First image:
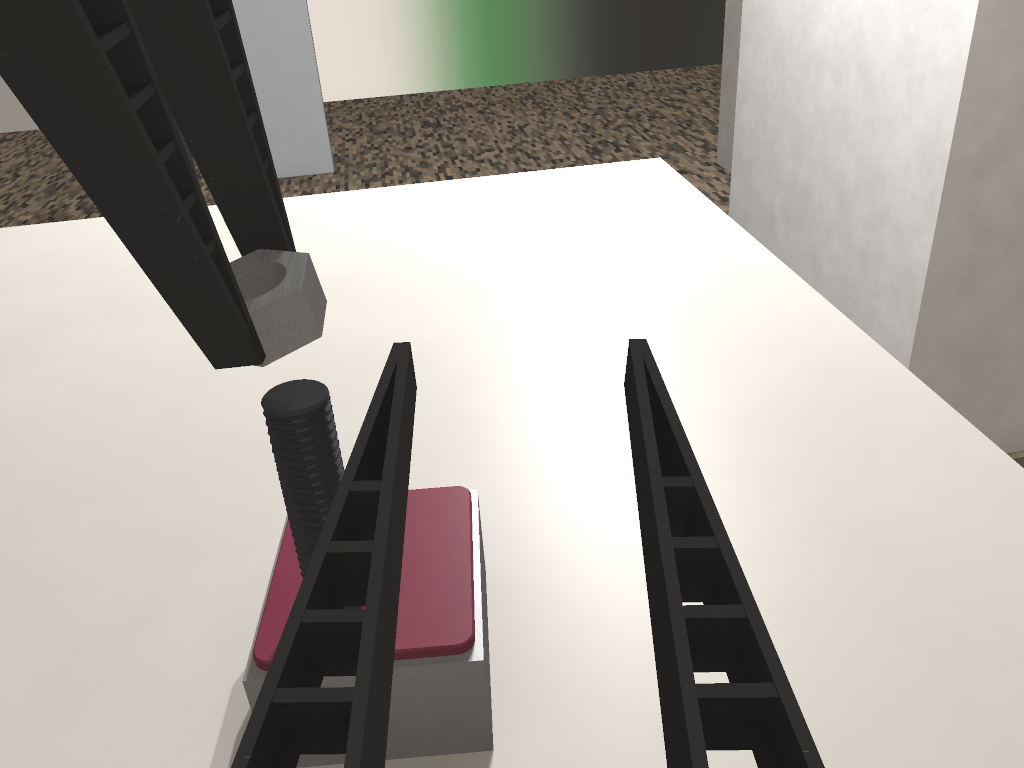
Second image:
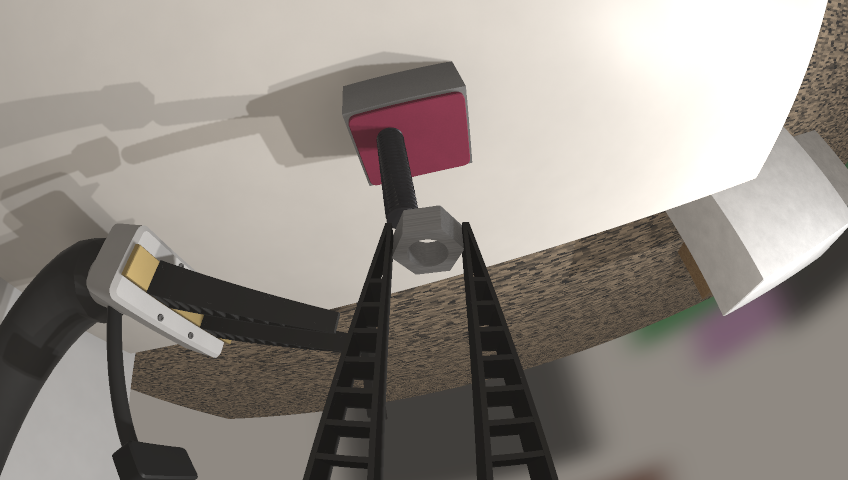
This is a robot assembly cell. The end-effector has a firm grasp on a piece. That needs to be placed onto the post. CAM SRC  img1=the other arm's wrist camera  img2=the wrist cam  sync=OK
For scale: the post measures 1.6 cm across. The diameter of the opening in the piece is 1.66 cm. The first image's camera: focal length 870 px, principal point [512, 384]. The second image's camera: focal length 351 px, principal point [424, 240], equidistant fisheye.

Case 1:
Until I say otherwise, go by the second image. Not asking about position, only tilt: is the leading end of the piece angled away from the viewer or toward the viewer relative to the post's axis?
Away
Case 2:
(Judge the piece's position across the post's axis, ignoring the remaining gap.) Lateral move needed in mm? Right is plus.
-9.7 mm
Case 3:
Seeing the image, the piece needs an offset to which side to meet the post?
The left
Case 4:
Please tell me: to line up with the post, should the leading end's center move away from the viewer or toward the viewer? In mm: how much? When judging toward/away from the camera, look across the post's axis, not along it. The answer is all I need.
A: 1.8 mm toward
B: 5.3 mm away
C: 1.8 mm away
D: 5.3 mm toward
B
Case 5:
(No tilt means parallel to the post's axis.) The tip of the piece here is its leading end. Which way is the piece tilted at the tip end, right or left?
Right
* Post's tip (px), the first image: [294, 394]
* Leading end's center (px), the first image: [271, 330]
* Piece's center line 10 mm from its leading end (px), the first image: [255, 294]
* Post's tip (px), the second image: [403, 219]
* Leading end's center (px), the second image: [427, 229]
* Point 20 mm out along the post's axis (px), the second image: [409, 255]
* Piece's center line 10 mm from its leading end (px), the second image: [427, 246]
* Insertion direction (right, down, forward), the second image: [-0.16, -0.79, 0.58]
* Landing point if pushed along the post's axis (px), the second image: [422, 208]
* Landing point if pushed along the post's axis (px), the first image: [281, 375]
